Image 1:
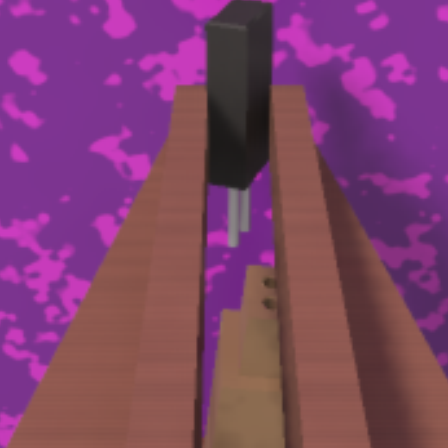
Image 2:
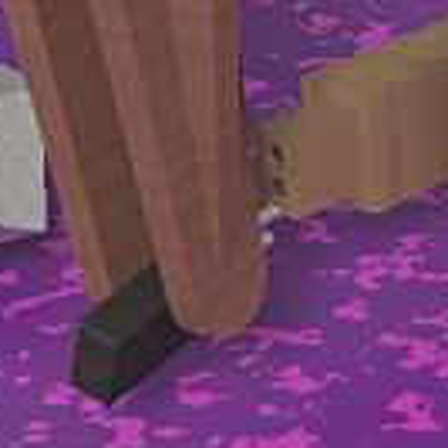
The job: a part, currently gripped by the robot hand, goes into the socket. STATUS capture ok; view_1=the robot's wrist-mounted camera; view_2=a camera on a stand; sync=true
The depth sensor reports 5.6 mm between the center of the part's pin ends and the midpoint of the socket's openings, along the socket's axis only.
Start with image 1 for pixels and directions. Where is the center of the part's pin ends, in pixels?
(239, 235)

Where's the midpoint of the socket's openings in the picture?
(271, 292)

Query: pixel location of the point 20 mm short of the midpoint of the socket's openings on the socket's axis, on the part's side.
(294, 149)

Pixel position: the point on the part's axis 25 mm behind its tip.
(240, 28)

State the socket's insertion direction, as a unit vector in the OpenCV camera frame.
[-0.10, 0.82, 0.56]

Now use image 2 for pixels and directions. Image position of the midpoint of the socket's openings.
(276, 172)

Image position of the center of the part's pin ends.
(270, 224)

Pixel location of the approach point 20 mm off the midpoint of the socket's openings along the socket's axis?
(128, 237)

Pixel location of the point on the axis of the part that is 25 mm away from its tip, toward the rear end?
(104, 355)

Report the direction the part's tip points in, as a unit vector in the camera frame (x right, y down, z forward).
[0.47, -0.43, 0.77]

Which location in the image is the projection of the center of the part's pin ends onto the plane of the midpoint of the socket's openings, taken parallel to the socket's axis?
(310, 206)

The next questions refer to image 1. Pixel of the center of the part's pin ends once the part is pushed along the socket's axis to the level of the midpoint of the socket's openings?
(233, 273)

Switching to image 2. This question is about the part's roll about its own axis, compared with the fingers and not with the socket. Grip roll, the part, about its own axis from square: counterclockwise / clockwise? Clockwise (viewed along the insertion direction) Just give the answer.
clockwise

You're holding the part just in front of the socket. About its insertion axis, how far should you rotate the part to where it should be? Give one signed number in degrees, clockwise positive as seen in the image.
-21°

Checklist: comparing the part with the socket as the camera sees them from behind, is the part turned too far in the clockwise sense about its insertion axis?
Yes

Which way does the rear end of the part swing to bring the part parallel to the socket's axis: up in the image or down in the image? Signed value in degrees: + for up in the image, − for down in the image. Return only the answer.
11

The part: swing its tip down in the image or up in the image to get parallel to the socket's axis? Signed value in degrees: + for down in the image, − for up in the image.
11

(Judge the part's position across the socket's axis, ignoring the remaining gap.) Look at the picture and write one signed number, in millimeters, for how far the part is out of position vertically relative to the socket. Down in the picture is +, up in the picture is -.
+4.4 mm

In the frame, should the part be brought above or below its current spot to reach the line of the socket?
Above

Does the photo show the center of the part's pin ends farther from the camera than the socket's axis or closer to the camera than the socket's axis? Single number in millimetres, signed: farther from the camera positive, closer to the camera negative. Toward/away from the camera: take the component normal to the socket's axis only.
-2.4

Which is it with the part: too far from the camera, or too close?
Too close to the camera, 2.4 mm.
